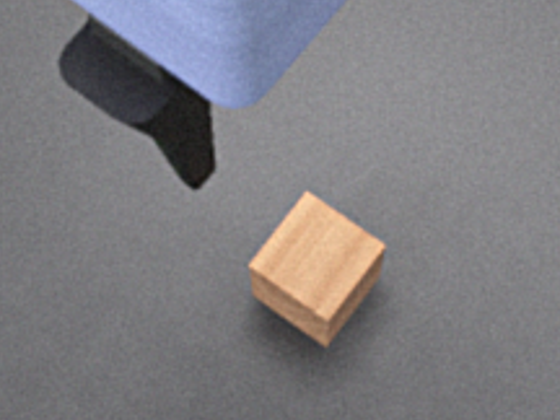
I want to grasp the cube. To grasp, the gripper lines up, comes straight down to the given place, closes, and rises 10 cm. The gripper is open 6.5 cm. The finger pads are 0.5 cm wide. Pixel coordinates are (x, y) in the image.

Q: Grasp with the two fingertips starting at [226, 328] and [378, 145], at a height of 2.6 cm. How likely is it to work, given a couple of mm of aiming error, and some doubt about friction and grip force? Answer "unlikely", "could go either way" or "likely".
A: could go either way
